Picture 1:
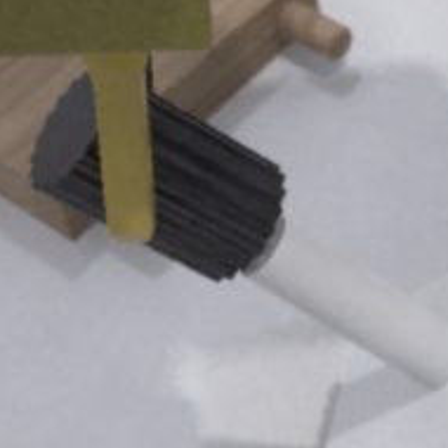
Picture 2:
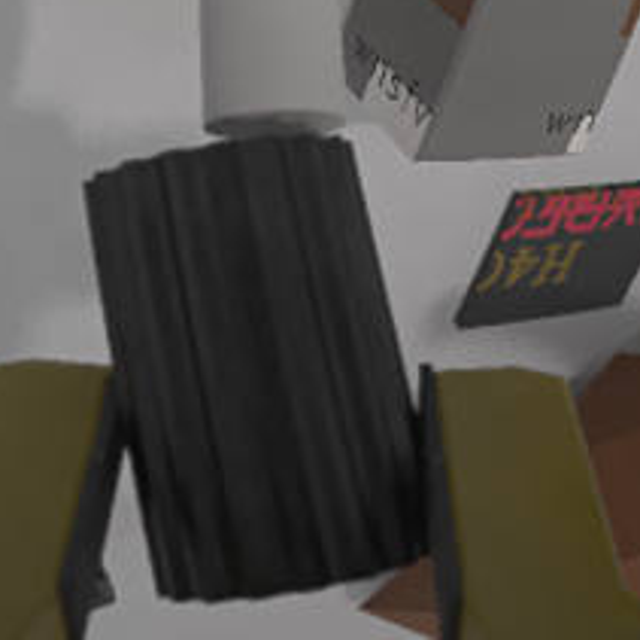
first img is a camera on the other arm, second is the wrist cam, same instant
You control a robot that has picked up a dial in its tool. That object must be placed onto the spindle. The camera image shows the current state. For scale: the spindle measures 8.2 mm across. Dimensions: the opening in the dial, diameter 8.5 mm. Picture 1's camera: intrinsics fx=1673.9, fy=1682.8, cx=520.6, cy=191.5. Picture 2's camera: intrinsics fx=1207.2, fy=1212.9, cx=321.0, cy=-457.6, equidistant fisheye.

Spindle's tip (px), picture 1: (262, 245)
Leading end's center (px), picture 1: (243, 222)
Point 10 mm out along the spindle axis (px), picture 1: (190, 200)
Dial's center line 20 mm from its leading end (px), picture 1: (97, 141)
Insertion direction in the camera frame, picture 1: [0.73, 0.51, 0.46]
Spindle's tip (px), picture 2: (275, 126)
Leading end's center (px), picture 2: (218, 168)
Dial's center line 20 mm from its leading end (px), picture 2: (289, 513)
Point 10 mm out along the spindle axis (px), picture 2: (286, 299)
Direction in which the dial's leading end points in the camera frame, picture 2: [-0.20, -0.75, 0.63]
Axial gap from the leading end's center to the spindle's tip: 2.3 mm
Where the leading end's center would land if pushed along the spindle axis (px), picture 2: (216, 129)
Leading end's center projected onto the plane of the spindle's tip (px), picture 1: (260, 232)
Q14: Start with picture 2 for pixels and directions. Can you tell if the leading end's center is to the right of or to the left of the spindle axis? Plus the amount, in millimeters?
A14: Left, 3.3 mm
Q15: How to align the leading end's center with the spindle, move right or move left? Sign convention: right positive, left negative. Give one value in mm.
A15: 3.3
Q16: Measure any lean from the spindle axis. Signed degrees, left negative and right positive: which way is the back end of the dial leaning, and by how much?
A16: +8°
